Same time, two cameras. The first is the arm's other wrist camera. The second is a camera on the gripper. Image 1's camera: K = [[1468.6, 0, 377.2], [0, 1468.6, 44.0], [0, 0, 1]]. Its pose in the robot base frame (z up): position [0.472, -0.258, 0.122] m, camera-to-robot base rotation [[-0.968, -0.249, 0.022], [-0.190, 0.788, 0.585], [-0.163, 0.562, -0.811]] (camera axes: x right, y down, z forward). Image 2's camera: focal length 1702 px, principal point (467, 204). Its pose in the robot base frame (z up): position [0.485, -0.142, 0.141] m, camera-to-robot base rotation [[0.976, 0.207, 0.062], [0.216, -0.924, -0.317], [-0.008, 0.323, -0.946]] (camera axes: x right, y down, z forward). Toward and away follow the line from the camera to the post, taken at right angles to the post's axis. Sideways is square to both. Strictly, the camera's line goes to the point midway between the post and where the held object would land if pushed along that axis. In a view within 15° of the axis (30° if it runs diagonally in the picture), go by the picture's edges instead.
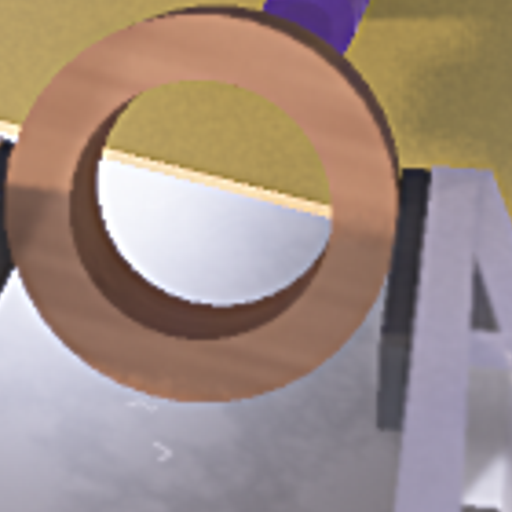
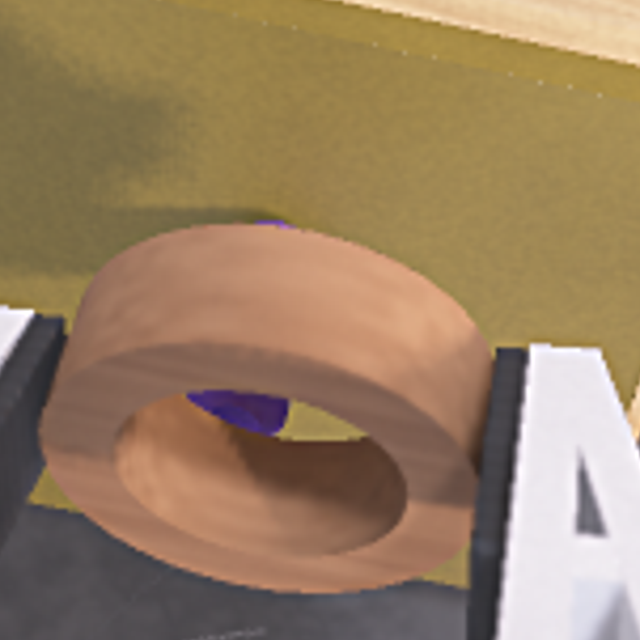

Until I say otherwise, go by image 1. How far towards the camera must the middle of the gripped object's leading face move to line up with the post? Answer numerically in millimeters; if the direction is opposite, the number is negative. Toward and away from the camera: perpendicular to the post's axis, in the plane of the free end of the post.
12.2
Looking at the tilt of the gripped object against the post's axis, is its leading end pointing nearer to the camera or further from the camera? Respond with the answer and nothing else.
further
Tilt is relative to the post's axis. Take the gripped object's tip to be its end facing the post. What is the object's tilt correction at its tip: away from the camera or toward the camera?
The tip needs 8° toward the camera.
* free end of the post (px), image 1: (304, 27)
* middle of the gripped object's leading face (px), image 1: (219, 185)
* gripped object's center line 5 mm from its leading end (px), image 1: (208, 200)
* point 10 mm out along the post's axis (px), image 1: (285, 61)
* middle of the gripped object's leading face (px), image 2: (288, 360)
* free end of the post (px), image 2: (232, 425)
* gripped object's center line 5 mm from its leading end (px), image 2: (272, 427)
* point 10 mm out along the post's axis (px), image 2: (202, 541)
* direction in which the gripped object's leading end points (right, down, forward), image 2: [0.12, -0.74, 0.66]
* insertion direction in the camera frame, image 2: [0.09, -0.64, 0.76]
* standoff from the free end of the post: 4.3 mm
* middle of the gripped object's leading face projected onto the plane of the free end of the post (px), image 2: (299, 312)
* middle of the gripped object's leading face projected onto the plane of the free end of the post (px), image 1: (230, 167)
